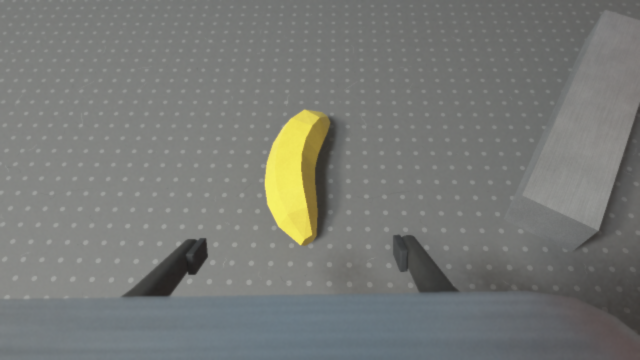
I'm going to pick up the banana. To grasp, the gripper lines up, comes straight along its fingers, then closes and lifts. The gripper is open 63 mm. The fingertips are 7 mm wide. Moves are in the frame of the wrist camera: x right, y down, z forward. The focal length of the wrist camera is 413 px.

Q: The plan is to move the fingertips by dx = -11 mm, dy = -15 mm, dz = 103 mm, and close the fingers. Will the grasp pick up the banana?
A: Yes

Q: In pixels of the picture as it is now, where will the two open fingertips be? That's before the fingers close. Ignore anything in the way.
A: (236, 193) and (342, 191)

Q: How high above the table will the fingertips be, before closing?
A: 9 mm

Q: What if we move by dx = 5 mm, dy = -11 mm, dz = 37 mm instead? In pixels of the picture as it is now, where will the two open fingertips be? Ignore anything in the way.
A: (242, 206) and (389, 204)
